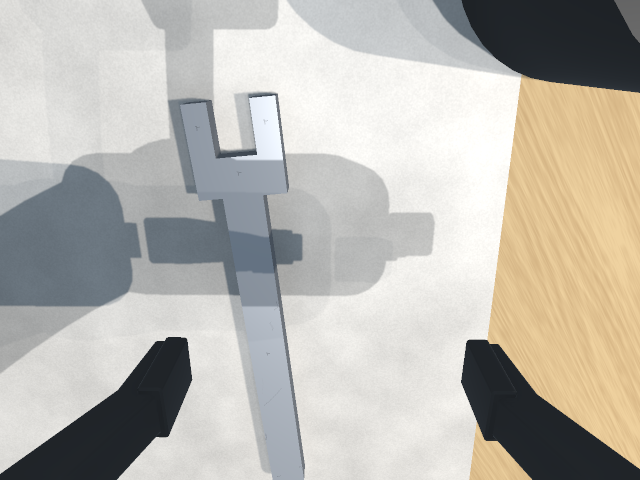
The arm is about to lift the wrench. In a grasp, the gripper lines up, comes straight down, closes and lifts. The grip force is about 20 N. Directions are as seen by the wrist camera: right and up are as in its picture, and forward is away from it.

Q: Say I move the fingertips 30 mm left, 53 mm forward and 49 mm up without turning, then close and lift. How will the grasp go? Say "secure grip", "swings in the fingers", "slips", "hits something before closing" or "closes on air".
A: secure grip

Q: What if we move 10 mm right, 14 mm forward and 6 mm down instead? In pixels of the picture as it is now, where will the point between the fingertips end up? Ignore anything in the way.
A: [359, 368]

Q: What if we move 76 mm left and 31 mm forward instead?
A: [91, 336]

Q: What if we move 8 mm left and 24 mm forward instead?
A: [300, 340]

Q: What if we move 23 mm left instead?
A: [238, 360]

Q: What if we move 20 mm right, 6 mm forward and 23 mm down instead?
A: [400, 438]

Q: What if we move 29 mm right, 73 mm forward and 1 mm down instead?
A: [394, 316]
